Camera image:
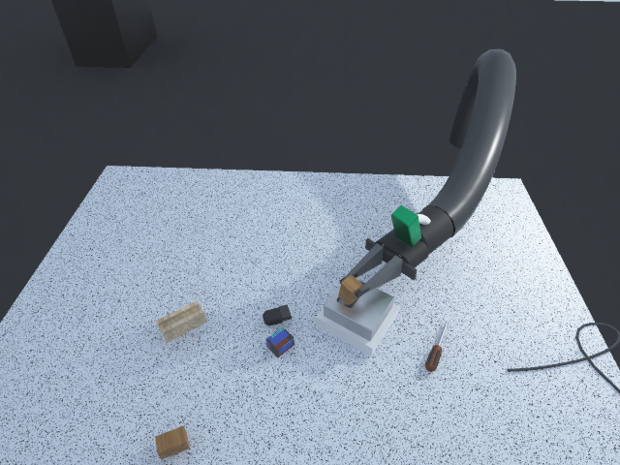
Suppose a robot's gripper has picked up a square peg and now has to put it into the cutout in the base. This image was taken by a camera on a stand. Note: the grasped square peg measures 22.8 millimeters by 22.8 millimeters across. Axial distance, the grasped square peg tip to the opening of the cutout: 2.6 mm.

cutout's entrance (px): [347, 298]
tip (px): [347, 297]
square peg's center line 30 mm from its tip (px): [351, 285]
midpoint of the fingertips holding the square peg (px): [348, 289]
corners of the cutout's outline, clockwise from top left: [344, 289], [359, 296], [350, 308], [336, 300]
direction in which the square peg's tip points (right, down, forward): [-0.09, 0.68, 0.73]
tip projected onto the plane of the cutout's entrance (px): [347, 298]
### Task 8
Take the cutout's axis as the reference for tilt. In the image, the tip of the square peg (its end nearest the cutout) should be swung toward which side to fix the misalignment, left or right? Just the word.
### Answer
right
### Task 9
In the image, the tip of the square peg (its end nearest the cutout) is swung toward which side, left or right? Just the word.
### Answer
left
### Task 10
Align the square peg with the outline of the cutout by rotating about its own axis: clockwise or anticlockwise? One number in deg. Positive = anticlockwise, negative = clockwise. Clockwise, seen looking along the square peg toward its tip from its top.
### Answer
15
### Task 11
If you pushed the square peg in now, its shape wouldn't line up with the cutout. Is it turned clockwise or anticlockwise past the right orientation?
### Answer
It's turned clockwise past it.
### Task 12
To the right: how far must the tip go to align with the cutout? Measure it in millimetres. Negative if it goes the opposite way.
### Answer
-0.1
